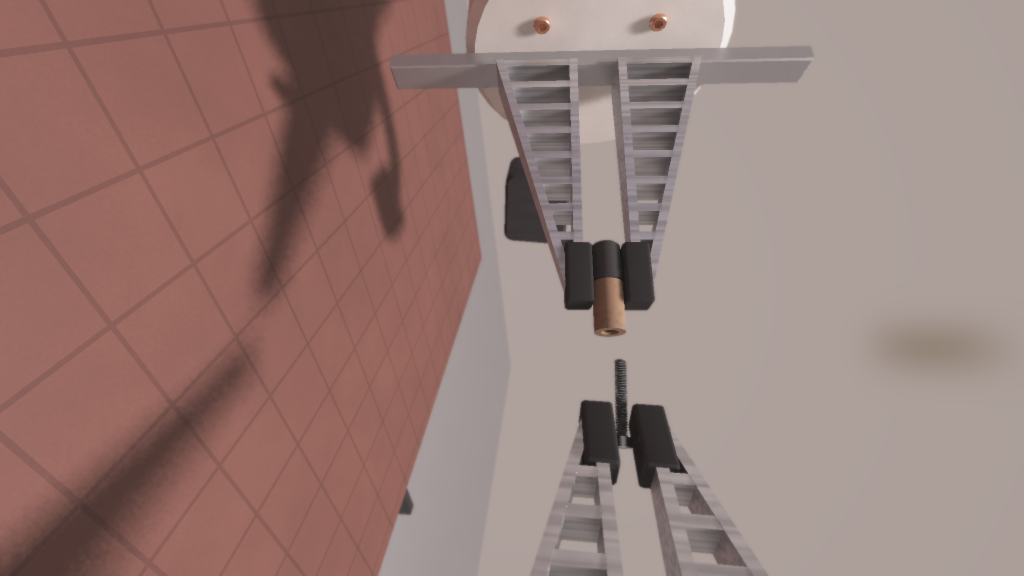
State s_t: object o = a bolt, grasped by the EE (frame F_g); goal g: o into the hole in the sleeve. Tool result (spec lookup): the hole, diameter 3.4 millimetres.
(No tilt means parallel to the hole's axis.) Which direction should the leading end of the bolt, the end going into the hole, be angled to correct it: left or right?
left
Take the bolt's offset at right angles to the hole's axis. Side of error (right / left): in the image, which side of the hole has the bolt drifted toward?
Right
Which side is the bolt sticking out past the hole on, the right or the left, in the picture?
right
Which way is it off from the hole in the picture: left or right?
Right
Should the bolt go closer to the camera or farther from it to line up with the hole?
Farther
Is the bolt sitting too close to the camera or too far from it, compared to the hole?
Too close
